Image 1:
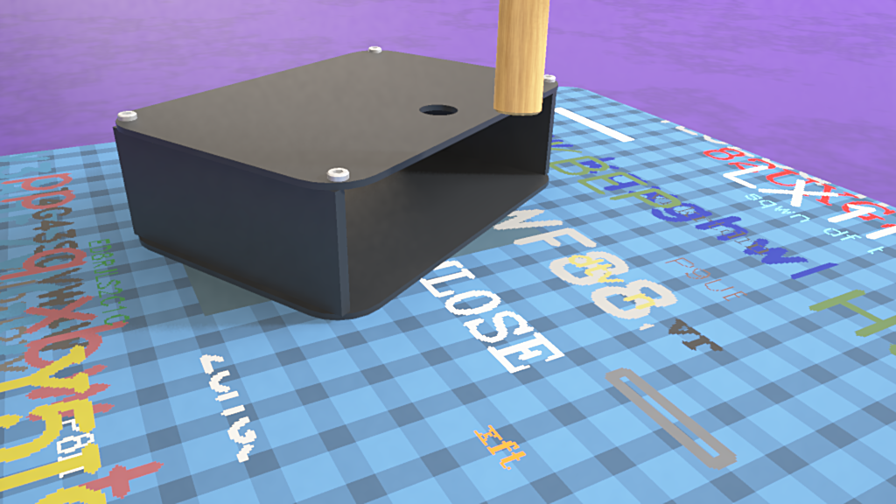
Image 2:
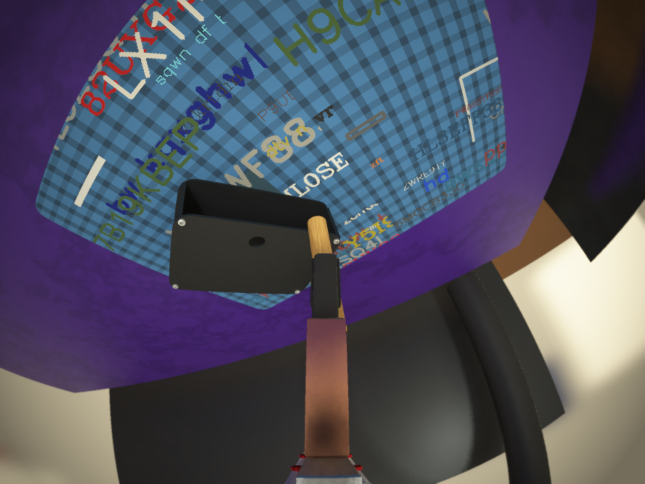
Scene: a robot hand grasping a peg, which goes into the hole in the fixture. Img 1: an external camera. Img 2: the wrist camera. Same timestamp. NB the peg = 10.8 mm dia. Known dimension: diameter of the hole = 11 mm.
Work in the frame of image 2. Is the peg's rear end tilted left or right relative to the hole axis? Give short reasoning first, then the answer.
Tip at [316, 221]
20 mm back along its center line: [321, 249]
If it were straight, that would be at [326, 249]
The difference has a component of 4.7 px left
At about 1.87 px/mm, that's 4.7 / 1.87 = 2.5 mm
Its rear end leans asin(2.5 / 20) = 7° that way, so its tip points right
Final answer: left

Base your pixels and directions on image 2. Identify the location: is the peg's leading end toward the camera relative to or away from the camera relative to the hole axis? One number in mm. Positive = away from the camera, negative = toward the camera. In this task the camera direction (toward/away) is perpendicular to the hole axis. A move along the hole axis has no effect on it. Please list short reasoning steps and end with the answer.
Image 2: tip at [316, 221], hole at [257, 242]
Image 1: tip at [517, 111], hole at [438, 109]
Let g be the gap along the axis, d the offset away from image 2's camera, and s the offset to the right in image 2
s ≈ 38.3 mm
In image 2 it looks -6.6 mm out along the axis: 0.78 g + 0.62 d - 0.09 s = -6.6
In image 1 it looks 17.7 mm across the axis (right is positive): -1.0 d - 0.04 s = 17.7
Solving: g = 11.2 mm, d = -19.2 mm
Final answer: -19.2
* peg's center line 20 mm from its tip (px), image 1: [523, 18]
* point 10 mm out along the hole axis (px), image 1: [439, 74]
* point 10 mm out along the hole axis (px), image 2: [258, 254]
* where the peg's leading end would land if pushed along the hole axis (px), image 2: [311, 208]
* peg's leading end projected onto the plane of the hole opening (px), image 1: [513, 159]
